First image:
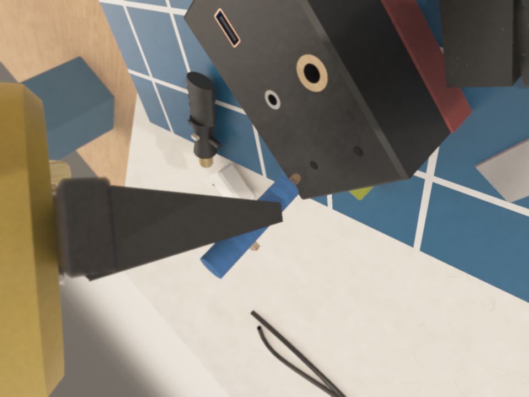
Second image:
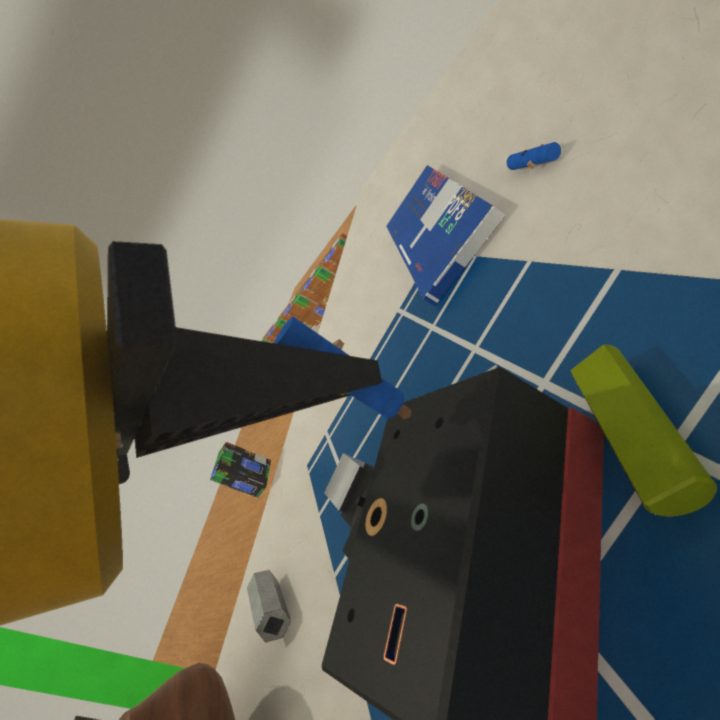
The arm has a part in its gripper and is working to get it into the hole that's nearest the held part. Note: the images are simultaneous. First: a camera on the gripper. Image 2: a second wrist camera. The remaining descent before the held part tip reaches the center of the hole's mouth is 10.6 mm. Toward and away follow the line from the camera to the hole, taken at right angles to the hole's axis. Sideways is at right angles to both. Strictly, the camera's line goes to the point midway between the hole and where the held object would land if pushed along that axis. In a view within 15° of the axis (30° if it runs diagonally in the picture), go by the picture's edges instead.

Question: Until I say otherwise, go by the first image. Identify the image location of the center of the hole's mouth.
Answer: (313, 165)

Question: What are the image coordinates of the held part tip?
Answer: (297, 176)

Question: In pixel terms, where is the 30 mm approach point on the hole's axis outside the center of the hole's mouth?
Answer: (262, 209)

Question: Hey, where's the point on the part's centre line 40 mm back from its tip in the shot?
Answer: (226, 251)

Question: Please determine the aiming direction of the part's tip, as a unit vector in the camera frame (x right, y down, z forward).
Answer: [0.64, -0.66, 0.40]

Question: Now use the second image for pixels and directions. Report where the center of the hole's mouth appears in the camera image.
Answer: (439, 423)

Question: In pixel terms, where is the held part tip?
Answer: (408, 414)

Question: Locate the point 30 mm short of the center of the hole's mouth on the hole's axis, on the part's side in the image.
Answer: (361, 383)

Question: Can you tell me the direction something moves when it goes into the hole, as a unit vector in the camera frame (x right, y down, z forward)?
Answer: [0.83, 0.44, 0.33]

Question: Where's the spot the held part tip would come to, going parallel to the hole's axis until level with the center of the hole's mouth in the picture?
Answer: (434, 428)

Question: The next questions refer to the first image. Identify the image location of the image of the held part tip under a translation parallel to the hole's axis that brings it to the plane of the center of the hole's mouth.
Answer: (315, 161)

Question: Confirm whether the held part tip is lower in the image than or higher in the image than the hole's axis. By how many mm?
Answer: Higher, 0.9 mm

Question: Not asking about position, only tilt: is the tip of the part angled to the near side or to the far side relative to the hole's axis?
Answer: Near side

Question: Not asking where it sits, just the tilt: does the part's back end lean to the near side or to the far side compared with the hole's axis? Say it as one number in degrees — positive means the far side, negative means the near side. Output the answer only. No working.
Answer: 4

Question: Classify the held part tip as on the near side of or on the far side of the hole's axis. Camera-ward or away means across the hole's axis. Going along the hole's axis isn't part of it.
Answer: Near side

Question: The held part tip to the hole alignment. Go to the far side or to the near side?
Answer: Far side
